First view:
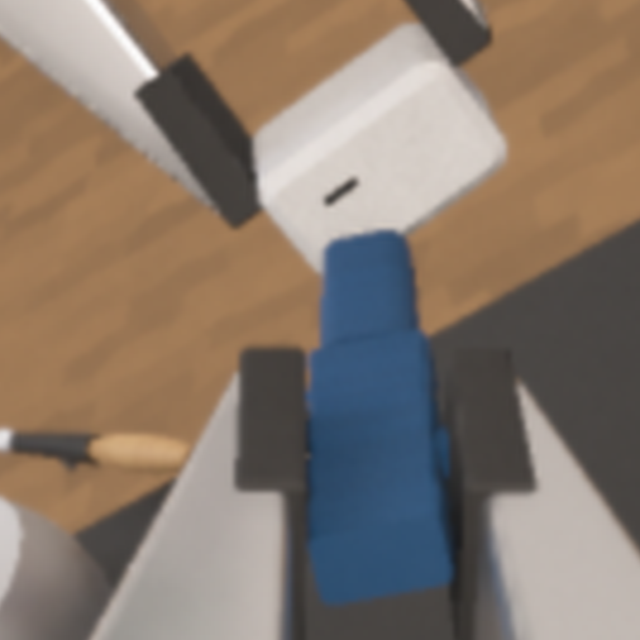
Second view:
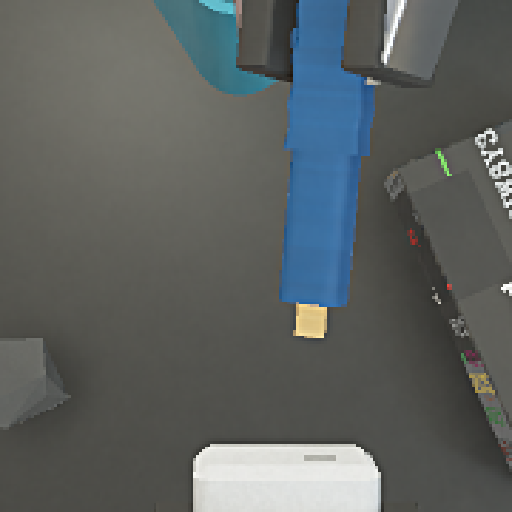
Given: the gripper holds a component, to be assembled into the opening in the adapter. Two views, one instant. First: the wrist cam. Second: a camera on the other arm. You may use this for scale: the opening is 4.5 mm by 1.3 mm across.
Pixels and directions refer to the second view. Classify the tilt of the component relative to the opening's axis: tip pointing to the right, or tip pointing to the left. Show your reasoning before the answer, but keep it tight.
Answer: Tip at (309, 336)
30 mm back along its center line: (329, 123)
If it were straight, that would be at (310, 123)
The difference has a component of 19.5 px to the right
At about 7.19 px/mm, that's 19.5 / 7.19 = 2.7 mm
Its back end leans asin(2.7 / 30) = 5° that way, so its tip points to the left
Final answer: Left
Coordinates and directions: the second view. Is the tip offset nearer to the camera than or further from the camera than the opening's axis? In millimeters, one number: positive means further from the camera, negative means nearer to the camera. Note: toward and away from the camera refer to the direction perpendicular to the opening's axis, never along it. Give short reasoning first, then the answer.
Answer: The second view: tip at (309, 336), opening at (320, 458)
The first view: tip at (368, 246), opening at (341, 191)
Let g be the gap along the axis, d the offset away from the second view's camera, and s the offset to the right in the second view
s ≈ -1.6 mm
In the second view it looks 16.8 mm out along the axis: 0.97 g + 0.23 d = 16.8
In the first view it looks 6.0 mm out along the axis: 0.39 g + 0.87 d + 0.3 s = 6.0
Solving: g = 17.4 mm, d = -0.4 mm
Final answer: -0.4
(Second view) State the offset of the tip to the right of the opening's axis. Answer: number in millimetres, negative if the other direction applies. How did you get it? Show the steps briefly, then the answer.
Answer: Tip at (309, 336), opening at (320, 458)
Gap along the axis ≈ 17.4 mm
Pushed straight in, it lands at (309, 458)
Its miss has a component of 11.0 px to the left
Scale that way ≈ 7.07 px/mm
Offset = 11.0 / 7.07 = 1.6 mm
Final answer: -1.6
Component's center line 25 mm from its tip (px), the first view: (372, 366)
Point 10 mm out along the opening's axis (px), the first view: (350, 228)
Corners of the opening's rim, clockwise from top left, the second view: (304, 457), (335, 457), (336, 459), (304, 459)
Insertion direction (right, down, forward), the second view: [0.00, 1.00, 0.04]
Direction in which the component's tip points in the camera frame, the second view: [-0.09, 0.99, 0.07]
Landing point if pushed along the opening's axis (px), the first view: (351, 181)
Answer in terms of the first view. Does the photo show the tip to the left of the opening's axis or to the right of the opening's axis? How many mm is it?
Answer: Right, 1.4 mm
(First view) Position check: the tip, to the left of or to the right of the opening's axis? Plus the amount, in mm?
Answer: Right, 1.4 mm
